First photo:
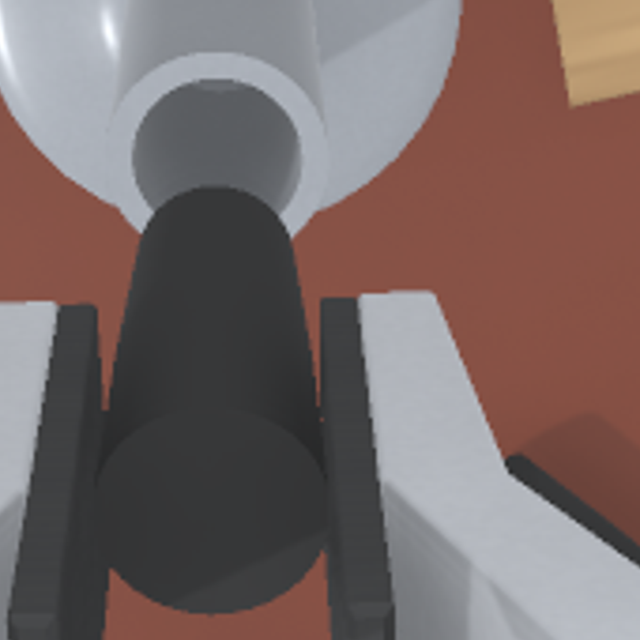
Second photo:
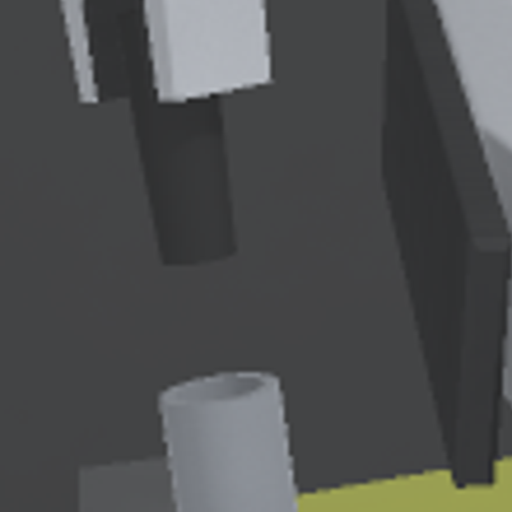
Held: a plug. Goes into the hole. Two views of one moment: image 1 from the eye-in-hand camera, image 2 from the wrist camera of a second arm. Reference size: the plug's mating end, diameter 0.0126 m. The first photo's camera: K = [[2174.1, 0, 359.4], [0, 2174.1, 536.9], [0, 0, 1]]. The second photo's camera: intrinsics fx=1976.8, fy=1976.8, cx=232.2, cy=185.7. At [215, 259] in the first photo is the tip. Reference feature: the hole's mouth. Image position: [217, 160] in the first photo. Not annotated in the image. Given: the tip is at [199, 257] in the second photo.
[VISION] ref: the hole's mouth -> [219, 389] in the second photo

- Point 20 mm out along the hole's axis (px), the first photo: [215, 262]
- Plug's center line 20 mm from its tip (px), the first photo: [213, 387]
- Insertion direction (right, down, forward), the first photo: [-0.05, -0.51, 0.86]
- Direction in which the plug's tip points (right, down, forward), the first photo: [-0.05, -0.51, 0.86]
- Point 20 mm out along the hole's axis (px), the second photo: [198, 253]
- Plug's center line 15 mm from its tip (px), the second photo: [183, 154]
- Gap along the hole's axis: 19.5 mm
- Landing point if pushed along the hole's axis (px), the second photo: [219, 389]
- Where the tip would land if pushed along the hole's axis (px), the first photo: [217, 160]

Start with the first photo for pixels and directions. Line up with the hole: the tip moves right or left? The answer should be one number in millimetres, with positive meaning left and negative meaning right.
0.0
